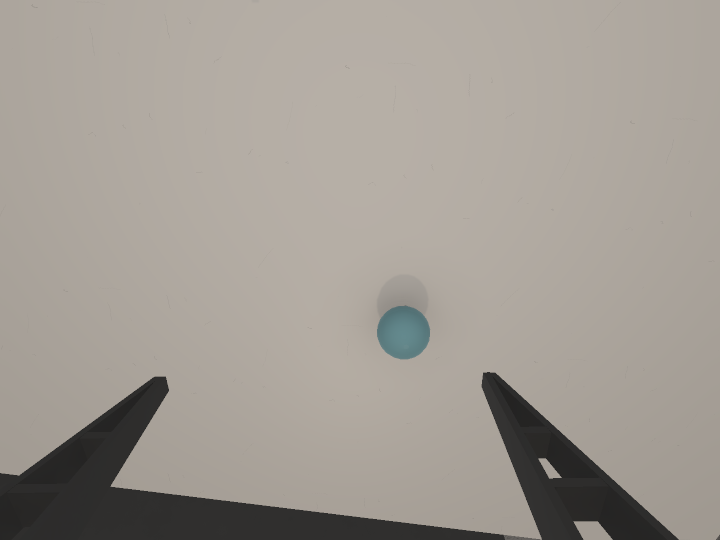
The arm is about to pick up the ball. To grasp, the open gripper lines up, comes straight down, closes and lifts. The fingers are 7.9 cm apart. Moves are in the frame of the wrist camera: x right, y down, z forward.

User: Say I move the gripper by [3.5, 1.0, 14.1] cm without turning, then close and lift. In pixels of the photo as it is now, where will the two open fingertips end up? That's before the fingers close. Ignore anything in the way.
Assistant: [337, 333] and [467, 331]

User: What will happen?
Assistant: It's held firmly, and lifts cleanly.

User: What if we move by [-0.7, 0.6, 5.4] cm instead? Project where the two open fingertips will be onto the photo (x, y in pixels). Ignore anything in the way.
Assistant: [216, 359] and [421, 357]

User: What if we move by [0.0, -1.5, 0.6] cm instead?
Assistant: [178, 321] and [475, 317]

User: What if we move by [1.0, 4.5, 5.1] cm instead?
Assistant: [259, 463] and [467, 460]

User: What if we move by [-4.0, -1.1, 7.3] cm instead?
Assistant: [156, 310] and [338, 307]

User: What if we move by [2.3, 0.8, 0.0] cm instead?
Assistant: [259, 416] and [574, 412]

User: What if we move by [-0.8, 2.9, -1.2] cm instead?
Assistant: [105, 527] and [462, 524]
